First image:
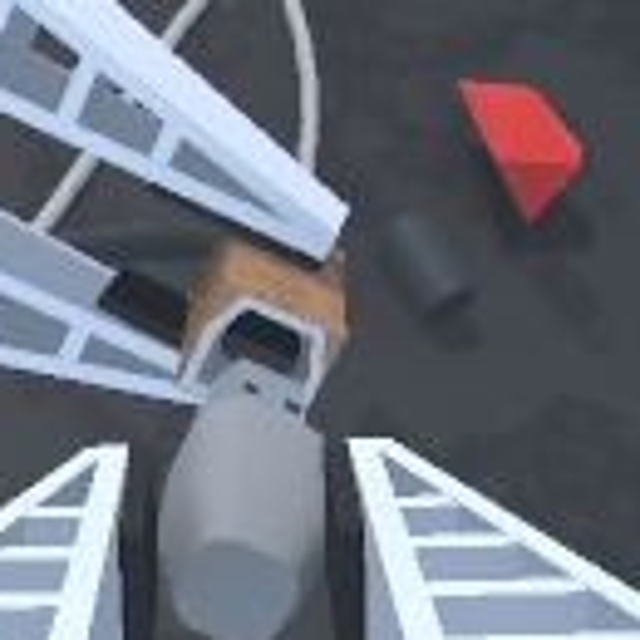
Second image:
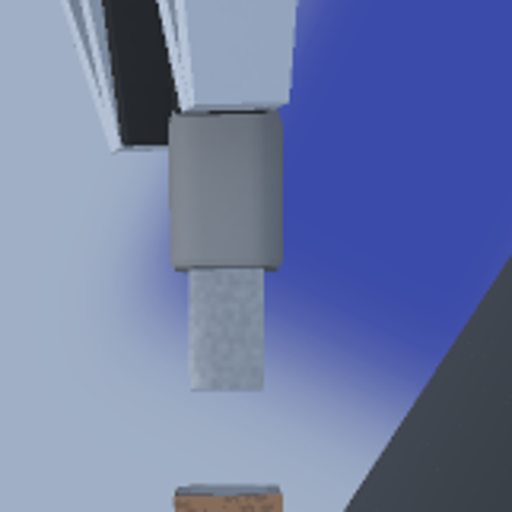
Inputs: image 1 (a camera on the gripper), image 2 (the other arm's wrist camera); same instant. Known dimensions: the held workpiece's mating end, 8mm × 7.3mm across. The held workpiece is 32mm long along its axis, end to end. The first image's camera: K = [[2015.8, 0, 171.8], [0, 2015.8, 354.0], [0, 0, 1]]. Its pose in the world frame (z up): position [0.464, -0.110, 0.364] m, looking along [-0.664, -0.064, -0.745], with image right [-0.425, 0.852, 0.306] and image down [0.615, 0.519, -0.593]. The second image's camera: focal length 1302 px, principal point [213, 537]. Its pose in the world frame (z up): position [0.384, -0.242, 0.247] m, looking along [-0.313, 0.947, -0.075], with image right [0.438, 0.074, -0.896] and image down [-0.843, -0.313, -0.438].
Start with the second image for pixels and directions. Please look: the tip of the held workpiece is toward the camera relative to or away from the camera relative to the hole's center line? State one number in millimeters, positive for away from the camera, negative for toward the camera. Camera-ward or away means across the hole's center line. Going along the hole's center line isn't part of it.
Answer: -0.1
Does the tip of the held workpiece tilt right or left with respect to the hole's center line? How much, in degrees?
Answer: 0°
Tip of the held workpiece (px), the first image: [254, 408]
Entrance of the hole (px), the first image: [259, 361]
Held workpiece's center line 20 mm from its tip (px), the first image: [243, 517]
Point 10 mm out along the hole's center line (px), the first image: [255, 407]
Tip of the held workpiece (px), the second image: [227, 390]
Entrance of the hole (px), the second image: [228, 490]
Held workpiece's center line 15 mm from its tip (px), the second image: [226, 238]
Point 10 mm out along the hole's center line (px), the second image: [227, 392]
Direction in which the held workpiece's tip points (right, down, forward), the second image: [0.01, 0.99, 0.13]
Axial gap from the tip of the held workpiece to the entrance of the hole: 10.2 mm
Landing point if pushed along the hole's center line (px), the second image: [227, 490]
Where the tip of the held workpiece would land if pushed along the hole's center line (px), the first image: [258, 361]
